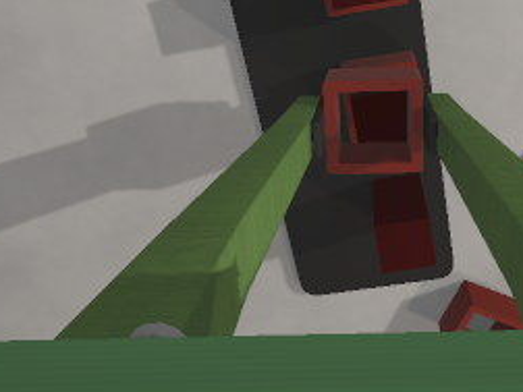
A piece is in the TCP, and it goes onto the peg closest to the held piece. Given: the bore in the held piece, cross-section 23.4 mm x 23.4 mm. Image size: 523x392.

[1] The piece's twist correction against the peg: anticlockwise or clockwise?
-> The twist correction is anticlockwise.
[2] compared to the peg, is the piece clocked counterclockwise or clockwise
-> clockwise
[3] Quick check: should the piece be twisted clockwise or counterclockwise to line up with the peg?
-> counterclockwise
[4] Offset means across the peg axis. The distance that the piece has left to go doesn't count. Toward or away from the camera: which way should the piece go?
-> Away from the camera
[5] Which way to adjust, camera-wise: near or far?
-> Far.
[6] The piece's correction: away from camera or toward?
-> Away from the camera.
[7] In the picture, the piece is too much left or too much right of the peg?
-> Too much left
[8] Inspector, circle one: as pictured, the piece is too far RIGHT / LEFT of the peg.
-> Left
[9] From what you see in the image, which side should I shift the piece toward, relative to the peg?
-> The right
